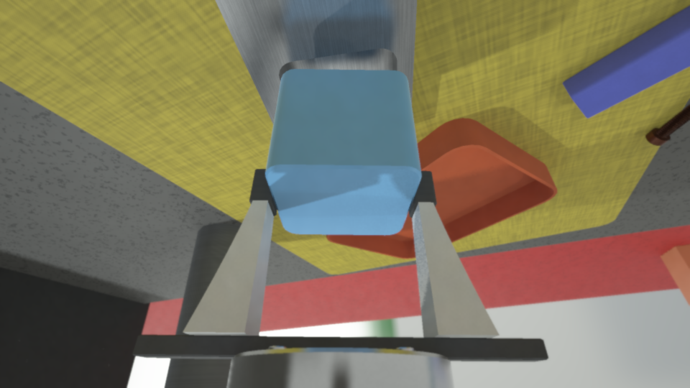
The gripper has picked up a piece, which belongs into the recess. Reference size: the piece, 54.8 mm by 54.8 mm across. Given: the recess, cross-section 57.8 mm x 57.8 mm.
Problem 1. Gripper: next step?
Swing the piece's tail end 3 deg right, pivoting on its leading end. Turn it 9 deg counterclockwise, as seen from its tail end. Move the piece 8 mm to the far side. Then guide it straight in.
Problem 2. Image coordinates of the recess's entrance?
[343, 102]
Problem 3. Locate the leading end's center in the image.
[344, 116]
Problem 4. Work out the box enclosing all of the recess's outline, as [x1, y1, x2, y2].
[274, 45, 397, 143]
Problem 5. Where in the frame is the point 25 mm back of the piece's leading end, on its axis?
[343, 157]
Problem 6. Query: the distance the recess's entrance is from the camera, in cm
17.9 cm
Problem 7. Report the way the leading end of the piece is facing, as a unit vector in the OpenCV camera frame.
[0.01, -0.85, 0.52]
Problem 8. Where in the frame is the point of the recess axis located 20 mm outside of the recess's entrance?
[344, 130]
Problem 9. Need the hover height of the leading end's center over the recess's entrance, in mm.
19
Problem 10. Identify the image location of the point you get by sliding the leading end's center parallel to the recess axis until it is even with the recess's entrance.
[342, 90]
